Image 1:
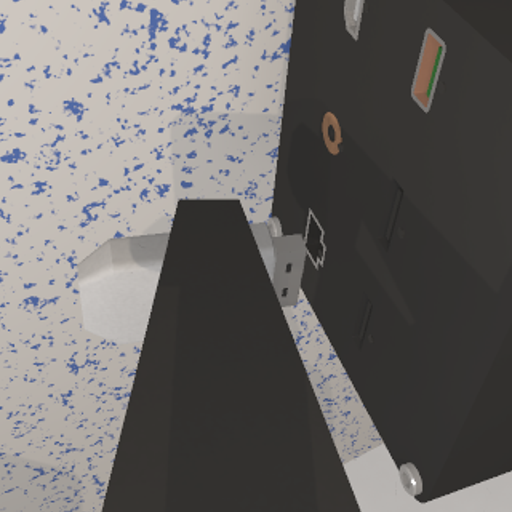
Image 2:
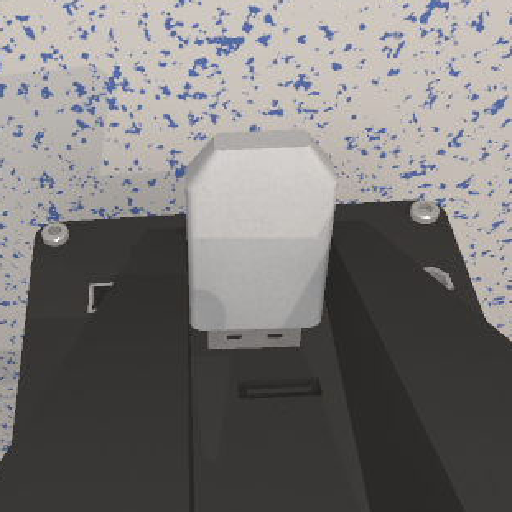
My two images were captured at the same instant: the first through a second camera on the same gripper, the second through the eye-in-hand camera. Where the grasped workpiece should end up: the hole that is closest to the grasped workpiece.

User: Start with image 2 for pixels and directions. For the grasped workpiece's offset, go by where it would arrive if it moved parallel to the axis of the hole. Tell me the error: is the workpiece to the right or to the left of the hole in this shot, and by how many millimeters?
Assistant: To the left, 5.9 millimeters
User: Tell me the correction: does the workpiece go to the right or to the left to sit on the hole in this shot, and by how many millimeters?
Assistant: To the right, 5.9 millimeters
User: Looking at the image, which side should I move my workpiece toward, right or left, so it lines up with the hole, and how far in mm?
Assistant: Right, 5.9 mm
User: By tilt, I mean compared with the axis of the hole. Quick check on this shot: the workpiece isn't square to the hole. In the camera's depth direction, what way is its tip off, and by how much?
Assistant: Toward the camera, 7°
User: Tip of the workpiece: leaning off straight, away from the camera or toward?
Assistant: Toward
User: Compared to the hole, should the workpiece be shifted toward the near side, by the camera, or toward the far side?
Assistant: Toward the far side, 4.3 mm.
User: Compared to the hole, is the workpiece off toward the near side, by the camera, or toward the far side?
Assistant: Toward the near side, 4.3 mm.
